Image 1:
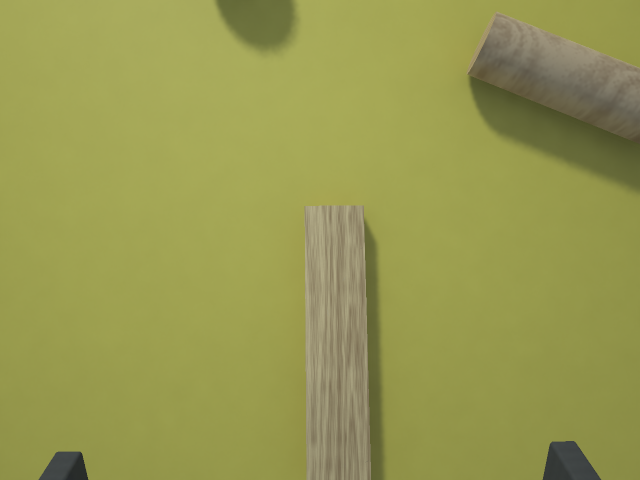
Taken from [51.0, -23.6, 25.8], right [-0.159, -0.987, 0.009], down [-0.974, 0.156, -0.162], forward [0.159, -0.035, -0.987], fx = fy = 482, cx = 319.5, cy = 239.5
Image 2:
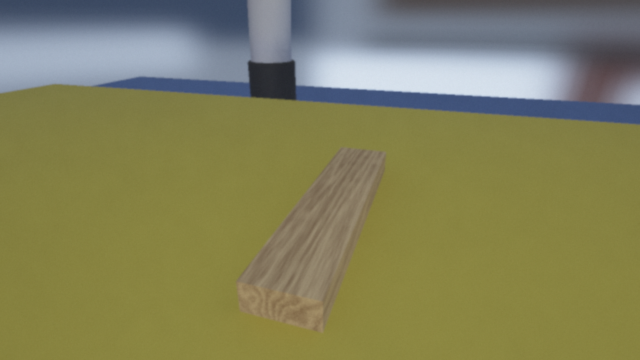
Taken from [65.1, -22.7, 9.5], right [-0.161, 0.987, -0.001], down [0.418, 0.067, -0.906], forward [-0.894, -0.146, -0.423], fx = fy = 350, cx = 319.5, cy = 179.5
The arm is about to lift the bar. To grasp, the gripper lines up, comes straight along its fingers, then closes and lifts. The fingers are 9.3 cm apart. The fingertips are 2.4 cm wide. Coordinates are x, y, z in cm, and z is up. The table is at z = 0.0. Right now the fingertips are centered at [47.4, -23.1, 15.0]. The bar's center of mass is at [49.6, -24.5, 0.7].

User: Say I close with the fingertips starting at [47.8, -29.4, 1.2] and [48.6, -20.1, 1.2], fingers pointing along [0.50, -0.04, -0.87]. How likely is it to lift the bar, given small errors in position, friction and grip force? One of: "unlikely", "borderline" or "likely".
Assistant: likely
